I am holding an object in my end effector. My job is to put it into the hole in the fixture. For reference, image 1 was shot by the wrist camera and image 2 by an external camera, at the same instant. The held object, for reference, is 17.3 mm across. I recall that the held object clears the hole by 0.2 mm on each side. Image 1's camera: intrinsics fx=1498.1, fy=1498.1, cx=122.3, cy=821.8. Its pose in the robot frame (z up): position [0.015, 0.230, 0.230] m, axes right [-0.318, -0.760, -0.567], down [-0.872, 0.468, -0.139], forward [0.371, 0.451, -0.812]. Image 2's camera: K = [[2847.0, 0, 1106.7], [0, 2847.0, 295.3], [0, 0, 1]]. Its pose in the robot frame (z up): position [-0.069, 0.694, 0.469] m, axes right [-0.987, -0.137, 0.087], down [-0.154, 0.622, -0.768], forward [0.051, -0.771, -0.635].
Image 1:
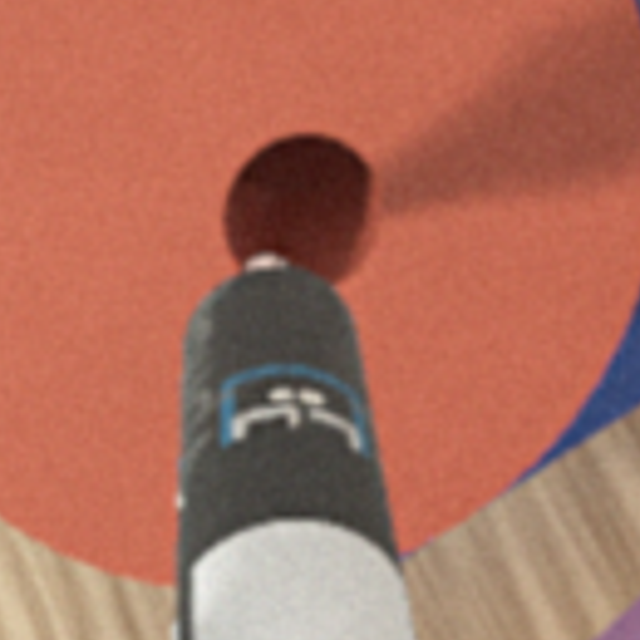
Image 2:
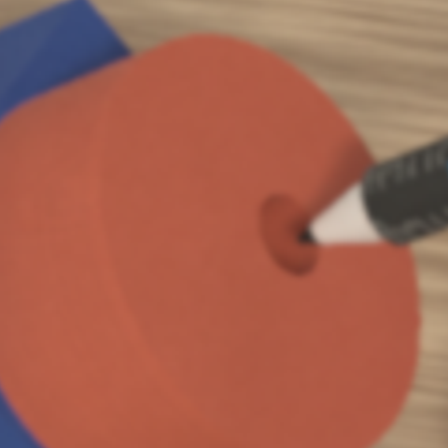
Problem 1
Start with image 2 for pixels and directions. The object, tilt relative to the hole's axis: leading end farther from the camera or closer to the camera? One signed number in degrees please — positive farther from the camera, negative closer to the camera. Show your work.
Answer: Leading end at (298, 240)
30 mm back along its center line: (414, 195)
If it were straight, that would be at (414, 195)
The difference has a component of 0.0 px farther from the camera
At about 2.95 px/mm, that's 0.0 / 2.95 = 0.0 mm
Its tail end leans asin(0.0 / 30) = 0° that way
Answer: 0

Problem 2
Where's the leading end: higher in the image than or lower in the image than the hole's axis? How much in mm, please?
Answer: 1.8 mm lower

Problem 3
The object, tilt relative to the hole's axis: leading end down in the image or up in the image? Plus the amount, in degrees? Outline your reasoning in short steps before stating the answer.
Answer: Leading end at (298, 240)
30 mm back along its center line: (414, 195)
If it were straight, that would be at (414, 195)
The difference has a component of 0.0 px up in the image
At about 5.06 px/mm, that's 0.0 / 5.06 = 0.0 mm
Its tail end leans asin(0.0 / 30) = 0° that way
Answer: 0°

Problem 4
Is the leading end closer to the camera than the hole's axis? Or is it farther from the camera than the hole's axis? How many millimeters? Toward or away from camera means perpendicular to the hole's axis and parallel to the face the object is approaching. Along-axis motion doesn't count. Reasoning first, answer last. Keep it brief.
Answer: Image 2: leading end at (298, 240), hole at (289, 234)
Image 1: leading end at (263, 261), hole at (302, 217)
Let g be the gap along the axis, d the offset away from image 2's camera, and s the offset downward in image 2
s ≈ 1.8 mm
In image 2 it looks 1.2 mm out along the axis: 0.79 g + 0.61 d = 1.2
In image 1 it looks -4.8 mm across the axis (right is positive): 1.0 d + 0.04 s = -4.8
Solving: g = 5.3 mm, d = -4.9 mm
Answer: 4.9 mm closer

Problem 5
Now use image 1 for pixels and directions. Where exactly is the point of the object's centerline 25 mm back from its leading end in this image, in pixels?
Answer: (270, 358)

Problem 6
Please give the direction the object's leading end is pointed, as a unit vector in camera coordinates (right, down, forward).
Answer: [0.04, -0.66, 0.75]

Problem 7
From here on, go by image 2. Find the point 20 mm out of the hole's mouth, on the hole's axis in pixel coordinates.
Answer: (364, 205)

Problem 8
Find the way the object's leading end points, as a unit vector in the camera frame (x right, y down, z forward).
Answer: [-0.88, 0.29, 0.39]

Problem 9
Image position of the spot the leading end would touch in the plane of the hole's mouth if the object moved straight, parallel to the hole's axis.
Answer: (278, 248)

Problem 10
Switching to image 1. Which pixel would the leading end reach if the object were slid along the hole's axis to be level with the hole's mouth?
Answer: (262, 243)
